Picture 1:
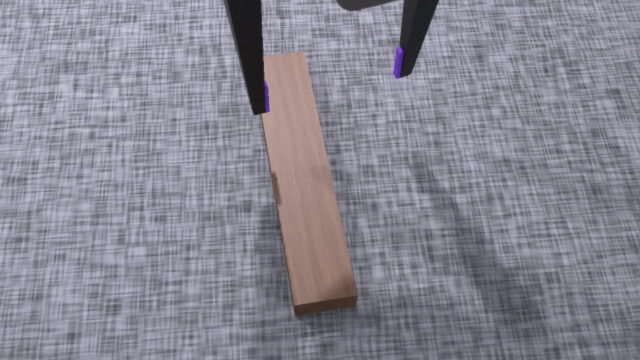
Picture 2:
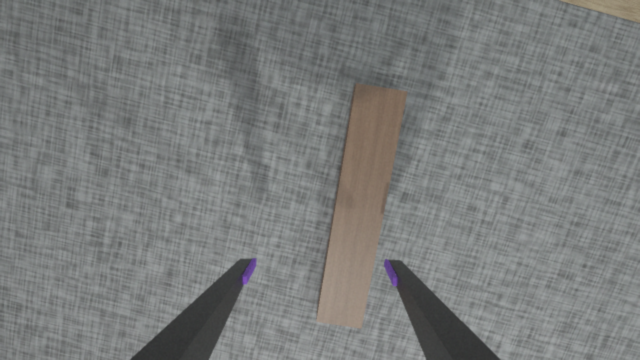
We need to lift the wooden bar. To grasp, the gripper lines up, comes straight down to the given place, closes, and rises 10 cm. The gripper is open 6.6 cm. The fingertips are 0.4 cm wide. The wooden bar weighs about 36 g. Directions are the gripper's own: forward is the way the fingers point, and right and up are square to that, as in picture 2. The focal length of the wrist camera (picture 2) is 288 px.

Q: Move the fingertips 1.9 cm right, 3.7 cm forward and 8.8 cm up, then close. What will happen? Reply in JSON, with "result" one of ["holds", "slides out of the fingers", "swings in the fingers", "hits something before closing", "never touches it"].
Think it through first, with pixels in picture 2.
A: Open fingertips: [298, 96] and [409, 96]
Their height above the table: 0.5 cm
Way in: clear.
The fingers overlap it by 0.8 cm from their tips.
Width at the pads: 2.9 cm
Once gripped, the pads press on it head-on.
Weight: about 36 g
Center of mass: [357, 211], 7.1 cm horizontally from the middle of where it's gripped
The pads can hold that.
Answer: {"result": "holds"}

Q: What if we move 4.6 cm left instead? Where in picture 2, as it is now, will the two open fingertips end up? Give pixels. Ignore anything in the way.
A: [168, 260] and [294, 261]
